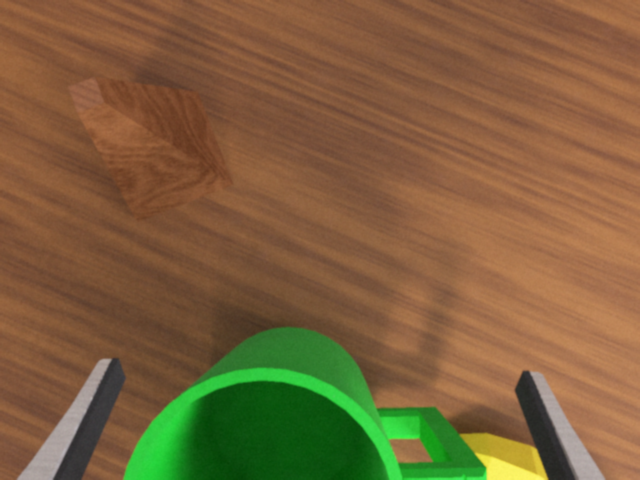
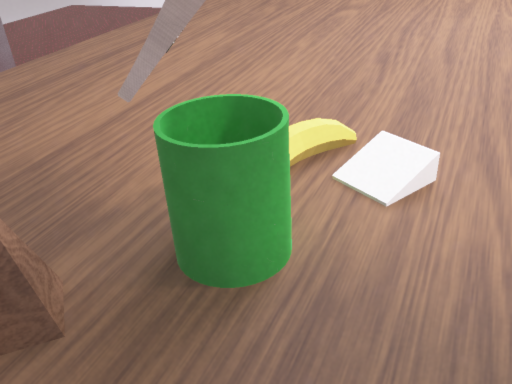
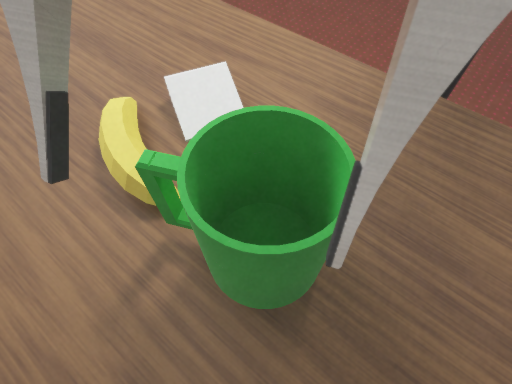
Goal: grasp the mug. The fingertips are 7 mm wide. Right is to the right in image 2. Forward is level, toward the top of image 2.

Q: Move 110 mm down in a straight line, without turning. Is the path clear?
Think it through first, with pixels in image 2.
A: Path of the gripper's tip: [145, 70] to [172, 219]
Height above the table: 125 mm to 15 mm
After 43 mm, a finger hits the mug at [169, 141].
Answer: No.
